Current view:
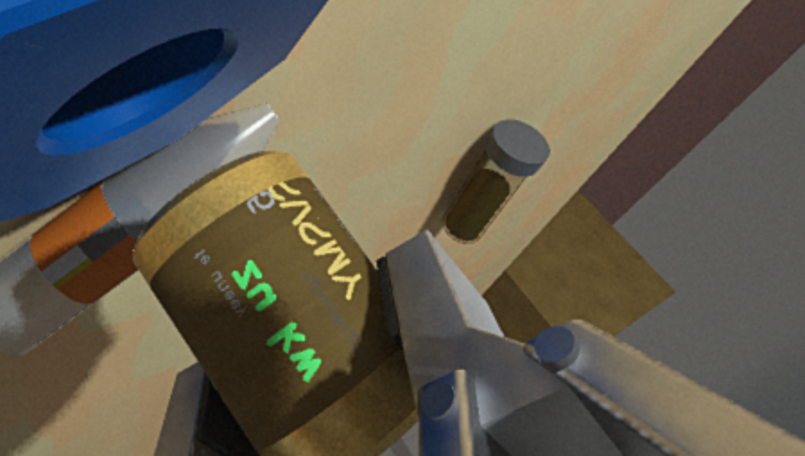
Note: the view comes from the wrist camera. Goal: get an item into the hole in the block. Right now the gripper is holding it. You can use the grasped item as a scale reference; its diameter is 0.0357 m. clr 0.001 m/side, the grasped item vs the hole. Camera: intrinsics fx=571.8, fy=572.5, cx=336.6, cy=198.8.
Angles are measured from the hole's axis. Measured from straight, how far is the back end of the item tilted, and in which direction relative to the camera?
12°, toward the camera

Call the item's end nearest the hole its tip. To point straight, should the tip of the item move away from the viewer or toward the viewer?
toward

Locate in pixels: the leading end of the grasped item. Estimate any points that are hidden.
[212, 202]

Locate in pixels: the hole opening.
[144, 95]

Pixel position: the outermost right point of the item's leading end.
[279, 157]

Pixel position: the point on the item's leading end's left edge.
[140, 249]

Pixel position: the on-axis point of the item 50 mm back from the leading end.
[367, 425]

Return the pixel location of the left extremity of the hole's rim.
[53, 147]

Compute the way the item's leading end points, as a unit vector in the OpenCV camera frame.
[-0.59, -0.79, 0.16]

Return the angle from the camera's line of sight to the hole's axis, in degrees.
74°

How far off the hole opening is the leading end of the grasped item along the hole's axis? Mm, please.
24 mm

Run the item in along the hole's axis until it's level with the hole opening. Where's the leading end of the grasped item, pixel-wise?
[143, 97]

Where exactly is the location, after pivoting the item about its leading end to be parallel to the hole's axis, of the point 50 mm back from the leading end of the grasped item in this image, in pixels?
[352, 416]

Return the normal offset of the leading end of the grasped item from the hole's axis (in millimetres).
1 mm
